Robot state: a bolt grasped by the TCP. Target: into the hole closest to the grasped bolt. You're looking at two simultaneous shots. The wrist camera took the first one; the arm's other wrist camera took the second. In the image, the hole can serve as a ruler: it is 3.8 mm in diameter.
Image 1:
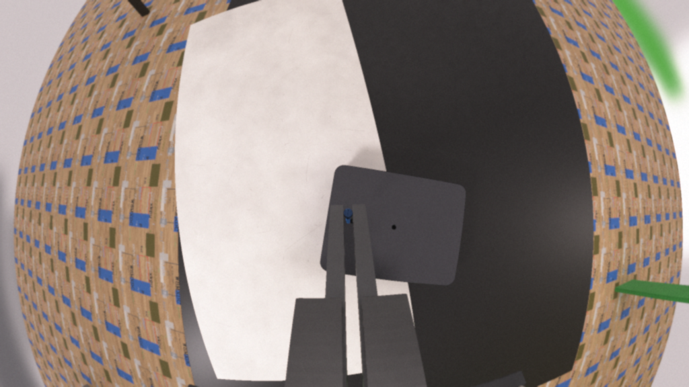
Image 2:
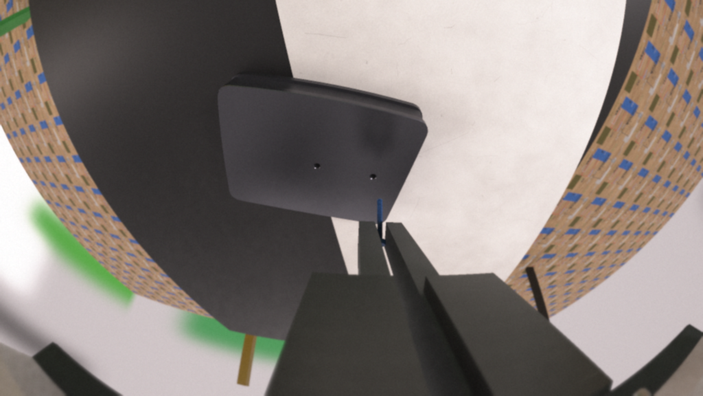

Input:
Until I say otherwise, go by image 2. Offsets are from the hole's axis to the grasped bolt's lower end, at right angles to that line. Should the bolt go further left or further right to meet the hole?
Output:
left
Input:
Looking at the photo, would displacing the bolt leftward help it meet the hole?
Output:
Yes
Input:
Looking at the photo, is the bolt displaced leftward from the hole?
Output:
No
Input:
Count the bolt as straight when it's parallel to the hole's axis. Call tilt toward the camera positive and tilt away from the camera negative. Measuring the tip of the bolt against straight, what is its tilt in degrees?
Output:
+10.3°
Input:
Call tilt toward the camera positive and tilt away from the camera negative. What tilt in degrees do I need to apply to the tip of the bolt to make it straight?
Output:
-10.3°
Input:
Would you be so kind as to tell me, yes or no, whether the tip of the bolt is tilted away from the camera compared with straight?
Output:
No
